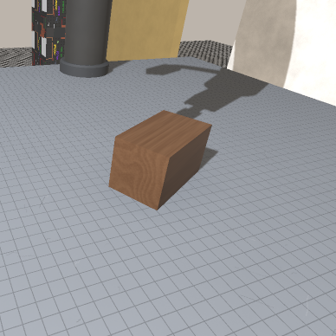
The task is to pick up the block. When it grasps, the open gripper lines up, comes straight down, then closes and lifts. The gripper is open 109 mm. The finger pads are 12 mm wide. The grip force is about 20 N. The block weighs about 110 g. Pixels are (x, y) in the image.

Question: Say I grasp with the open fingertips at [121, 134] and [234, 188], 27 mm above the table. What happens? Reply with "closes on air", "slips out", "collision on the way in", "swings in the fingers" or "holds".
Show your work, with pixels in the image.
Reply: Way in: clear.
The fingers overlap it by 21 mm from their tips.
Width at the pads: 48 mm
Once gripped, the pads press on it about 5° from head-on.
Weight: about 110 g
Center of mass: [160, 155], 4 mm horizontally from the middle of where it's gripped
The pads can hold that.
Answer: holds
